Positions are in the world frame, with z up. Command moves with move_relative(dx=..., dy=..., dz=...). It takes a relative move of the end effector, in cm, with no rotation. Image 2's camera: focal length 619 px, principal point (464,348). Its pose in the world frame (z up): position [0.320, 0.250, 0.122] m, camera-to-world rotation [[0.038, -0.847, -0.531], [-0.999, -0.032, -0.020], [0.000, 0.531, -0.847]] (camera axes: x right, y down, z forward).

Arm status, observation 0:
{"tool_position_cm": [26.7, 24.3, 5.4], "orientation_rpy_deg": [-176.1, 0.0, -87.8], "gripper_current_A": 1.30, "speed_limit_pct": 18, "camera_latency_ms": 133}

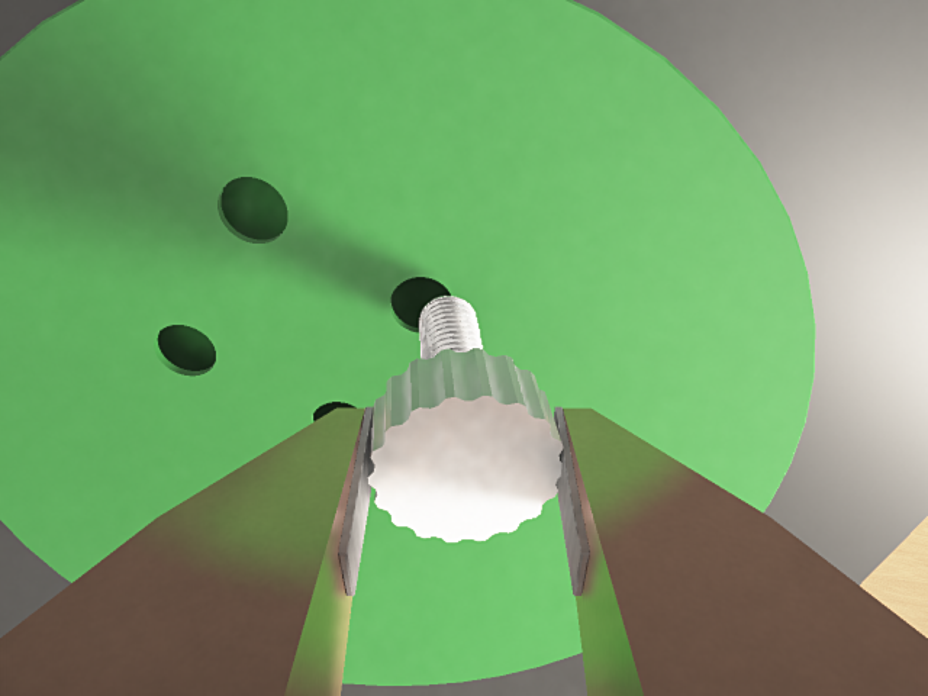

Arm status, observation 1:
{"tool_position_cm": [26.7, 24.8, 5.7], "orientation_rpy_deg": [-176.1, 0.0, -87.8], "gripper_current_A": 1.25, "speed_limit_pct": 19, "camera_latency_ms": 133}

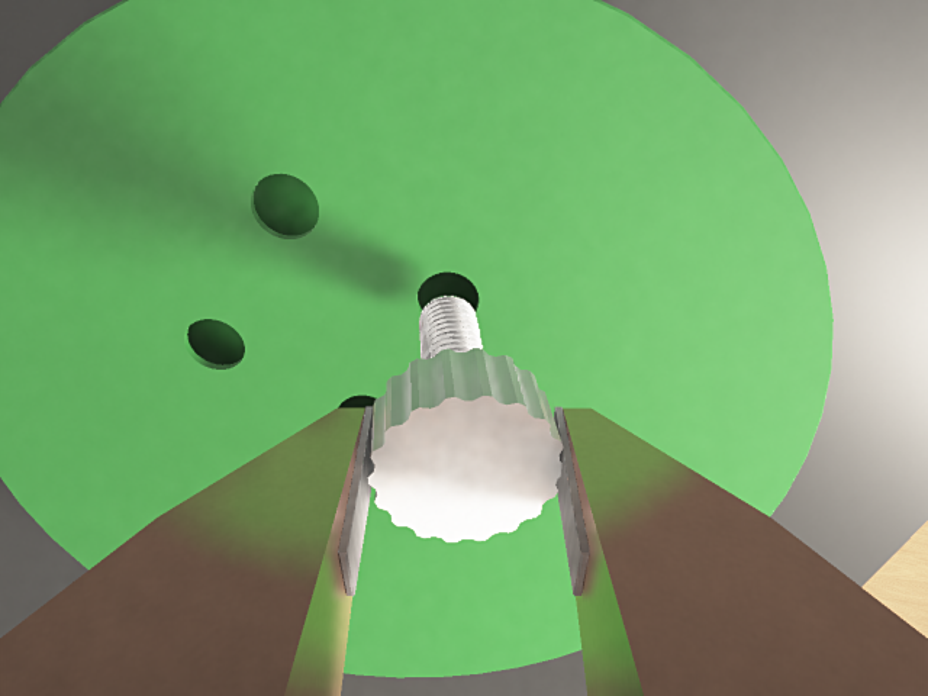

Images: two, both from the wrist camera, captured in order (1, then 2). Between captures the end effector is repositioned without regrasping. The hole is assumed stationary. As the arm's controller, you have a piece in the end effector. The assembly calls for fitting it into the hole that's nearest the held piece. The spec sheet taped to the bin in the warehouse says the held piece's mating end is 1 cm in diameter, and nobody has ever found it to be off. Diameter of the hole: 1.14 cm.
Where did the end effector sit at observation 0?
[26.7, 24.3, 5.4]

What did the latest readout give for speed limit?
19%

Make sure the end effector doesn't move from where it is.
move_relative(dx=0.0, dy=0.0, dz=0.0)
